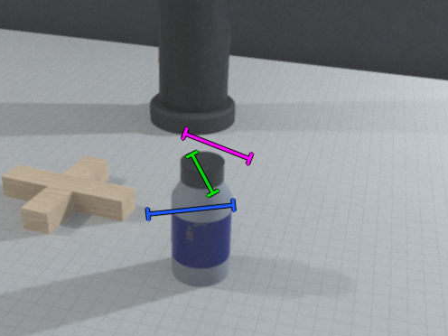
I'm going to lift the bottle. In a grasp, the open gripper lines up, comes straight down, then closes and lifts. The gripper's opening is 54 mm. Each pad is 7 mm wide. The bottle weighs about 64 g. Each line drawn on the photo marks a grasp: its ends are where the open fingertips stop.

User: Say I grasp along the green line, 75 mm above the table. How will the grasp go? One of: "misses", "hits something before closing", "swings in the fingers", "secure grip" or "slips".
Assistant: secure grip
